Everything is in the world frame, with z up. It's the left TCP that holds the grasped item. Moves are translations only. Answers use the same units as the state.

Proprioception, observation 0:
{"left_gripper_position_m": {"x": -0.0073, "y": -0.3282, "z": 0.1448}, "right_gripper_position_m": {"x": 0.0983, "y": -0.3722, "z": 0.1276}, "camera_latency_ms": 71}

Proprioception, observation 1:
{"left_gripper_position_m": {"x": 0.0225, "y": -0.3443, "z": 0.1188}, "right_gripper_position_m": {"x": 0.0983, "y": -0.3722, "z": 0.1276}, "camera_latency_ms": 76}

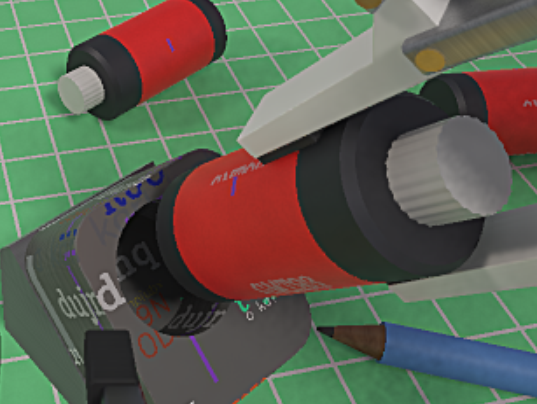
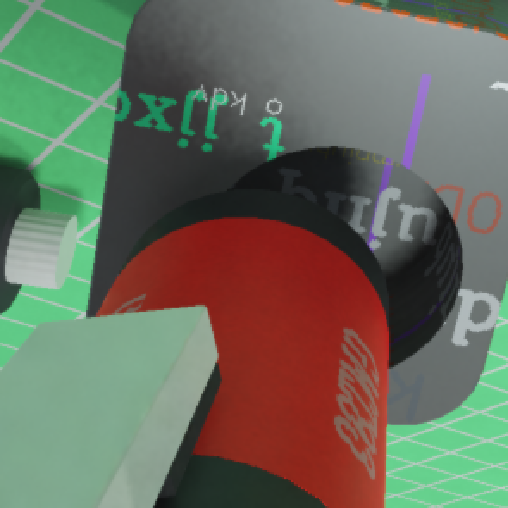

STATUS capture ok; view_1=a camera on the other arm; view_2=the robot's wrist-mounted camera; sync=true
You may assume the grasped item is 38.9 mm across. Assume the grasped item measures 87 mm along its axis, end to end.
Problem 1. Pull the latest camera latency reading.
76 ms
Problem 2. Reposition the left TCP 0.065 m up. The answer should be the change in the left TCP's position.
{"x": 0.0000, "y": 0.0000, "z": 0.0650}
